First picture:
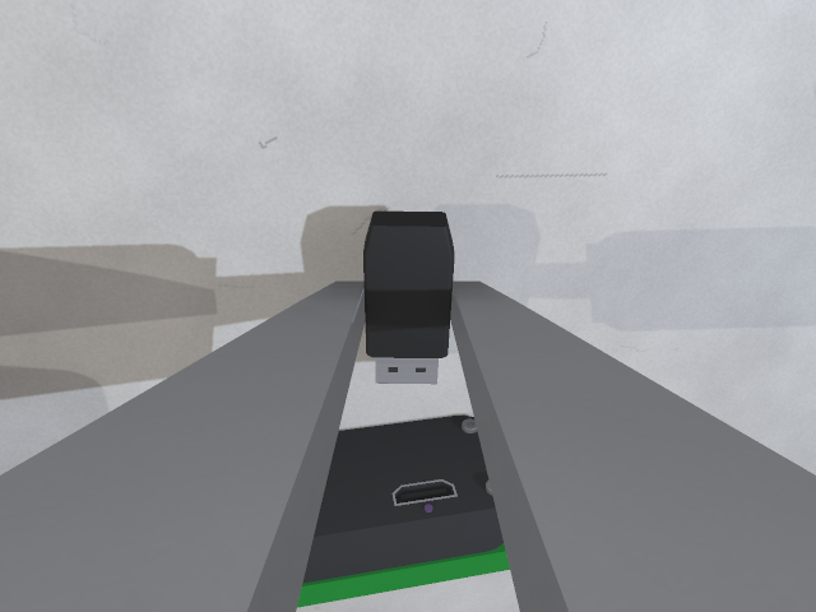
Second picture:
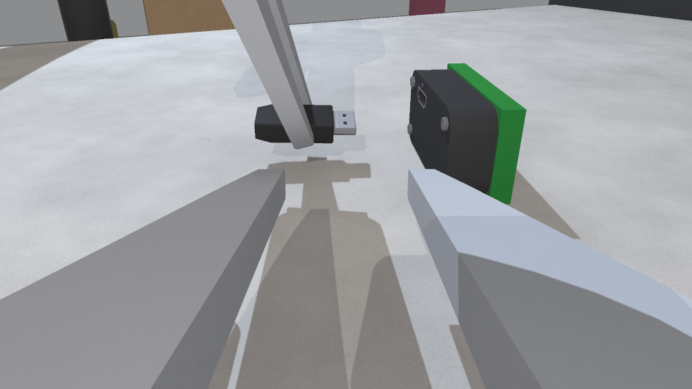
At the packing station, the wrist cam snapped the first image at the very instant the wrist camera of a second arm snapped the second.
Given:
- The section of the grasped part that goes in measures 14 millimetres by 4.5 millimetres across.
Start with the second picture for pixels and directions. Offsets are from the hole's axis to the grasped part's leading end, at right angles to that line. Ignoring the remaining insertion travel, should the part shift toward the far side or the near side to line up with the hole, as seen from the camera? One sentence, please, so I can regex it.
It should shift toward the near side.
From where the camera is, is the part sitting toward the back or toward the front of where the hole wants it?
back
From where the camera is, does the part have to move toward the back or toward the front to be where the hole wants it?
front
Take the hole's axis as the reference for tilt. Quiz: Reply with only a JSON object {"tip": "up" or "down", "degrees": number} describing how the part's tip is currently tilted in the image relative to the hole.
{"tip": "down", "degrees": 2}
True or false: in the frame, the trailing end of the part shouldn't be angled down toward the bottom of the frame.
False
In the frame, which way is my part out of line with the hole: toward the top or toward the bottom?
bottom
